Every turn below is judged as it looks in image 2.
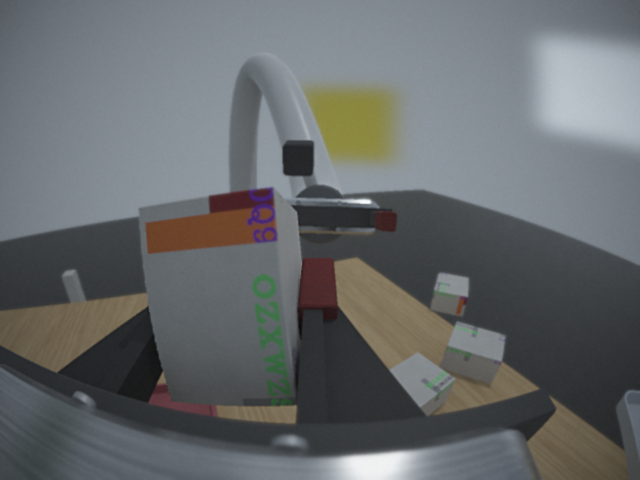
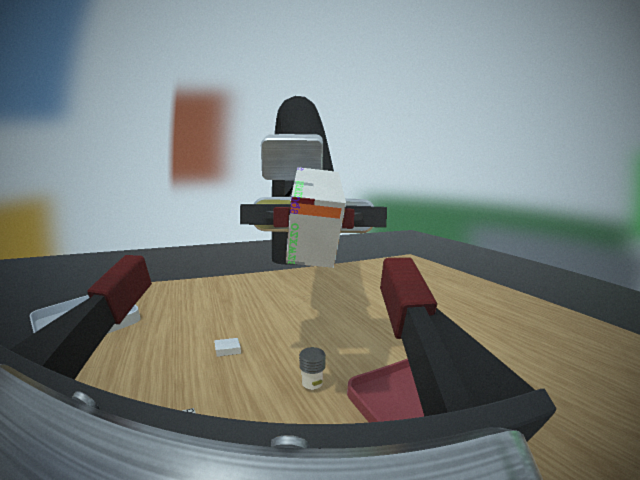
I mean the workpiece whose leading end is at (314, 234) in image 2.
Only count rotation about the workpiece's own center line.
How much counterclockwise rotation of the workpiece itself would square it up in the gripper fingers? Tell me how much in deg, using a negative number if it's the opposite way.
+6

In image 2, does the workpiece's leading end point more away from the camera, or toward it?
toward
